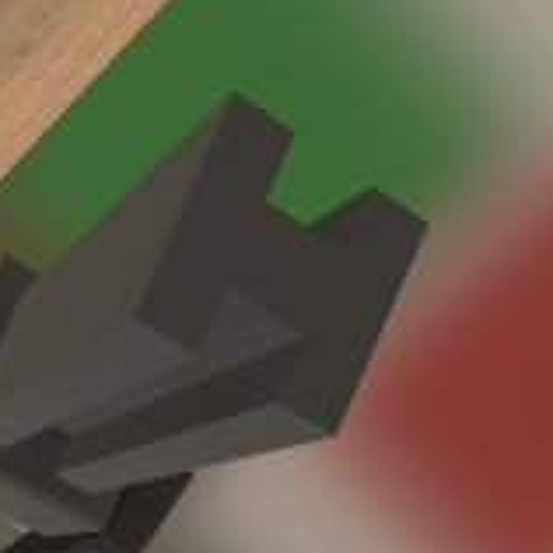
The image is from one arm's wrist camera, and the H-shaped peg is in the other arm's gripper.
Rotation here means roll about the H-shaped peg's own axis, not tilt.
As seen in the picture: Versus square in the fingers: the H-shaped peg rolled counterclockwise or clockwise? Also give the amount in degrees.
counterclockwise, 18 degrees
